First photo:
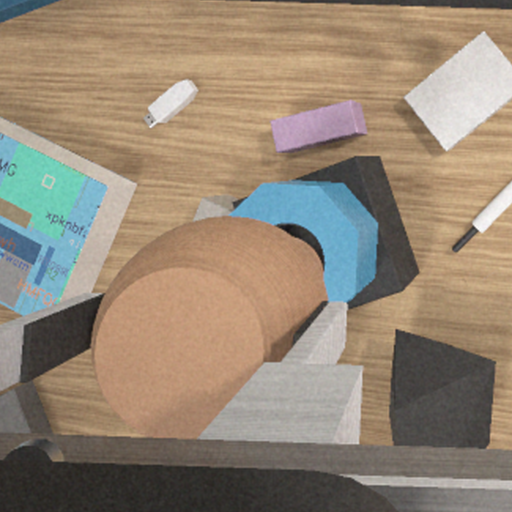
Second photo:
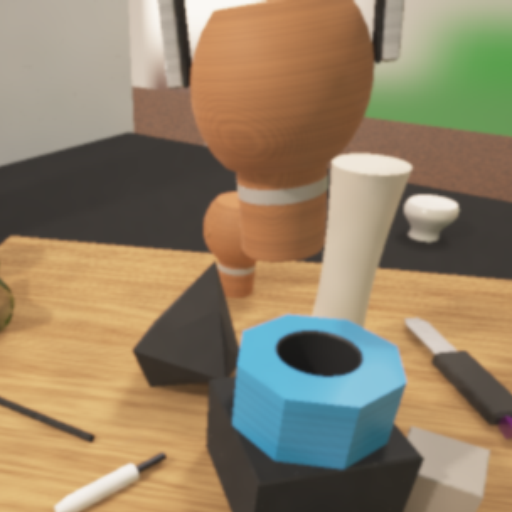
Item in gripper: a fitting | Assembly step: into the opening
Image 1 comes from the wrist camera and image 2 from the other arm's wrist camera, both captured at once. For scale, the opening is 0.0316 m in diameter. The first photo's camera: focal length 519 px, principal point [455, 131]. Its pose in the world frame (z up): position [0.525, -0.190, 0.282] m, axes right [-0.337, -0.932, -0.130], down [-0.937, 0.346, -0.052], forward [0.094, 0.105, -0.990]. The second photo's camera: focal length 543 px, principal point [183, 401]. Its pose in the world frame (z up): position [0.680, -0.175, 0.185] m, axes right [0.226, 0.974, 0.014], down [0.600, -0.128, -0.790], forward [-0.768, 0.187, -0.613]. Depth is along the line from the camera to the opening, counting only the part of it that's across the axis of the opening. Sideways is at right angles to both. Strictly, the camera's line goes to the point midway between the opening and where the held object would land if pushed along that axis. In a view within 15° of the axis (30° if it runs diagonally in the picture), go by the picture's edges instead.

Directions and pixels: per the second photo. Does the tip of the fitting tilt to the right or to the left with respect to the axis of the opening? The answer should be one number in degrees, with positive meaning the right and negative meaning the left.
8.3
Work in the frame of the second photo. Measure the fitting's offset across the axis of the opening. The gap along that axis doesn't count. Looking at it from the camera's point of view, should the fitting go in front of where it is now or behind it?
behind
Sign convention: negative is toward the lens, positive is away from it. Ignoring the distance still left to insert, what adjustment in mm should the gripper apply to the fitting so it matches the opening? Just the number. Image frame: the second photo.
6.7
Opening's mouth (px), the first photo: [286, 262]
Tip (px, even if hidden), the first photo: [283, 276]
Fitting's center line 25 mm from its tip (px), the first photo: [255, 296]
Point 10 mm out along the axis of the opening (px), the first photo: [275, 267]
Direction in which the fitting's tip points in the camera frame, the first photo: [-0.01, 0.05, 1.00]
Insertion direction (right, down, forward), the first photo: [0.13, 0.05, 0.99]
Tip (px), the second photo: [283, 246]
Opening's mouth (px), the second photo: [318, 352]
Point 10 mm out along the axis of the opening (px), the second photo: [323, 329]
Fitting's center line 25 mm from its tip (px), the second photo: [281, 168]
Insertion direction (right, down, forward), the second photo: [-0.01, 0.79, 0.61]
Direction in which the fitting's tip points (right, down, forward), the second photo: [0.13, 0.80, 0.59]
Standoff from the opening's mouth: 43.0 mm
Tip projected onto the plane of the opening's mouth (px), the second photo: [269, 354]
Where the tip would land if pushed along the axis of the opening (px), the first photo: [330, 253]
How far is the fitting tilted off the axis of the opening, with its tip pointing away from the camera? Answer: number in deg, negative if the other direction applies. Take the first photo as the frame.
7.4
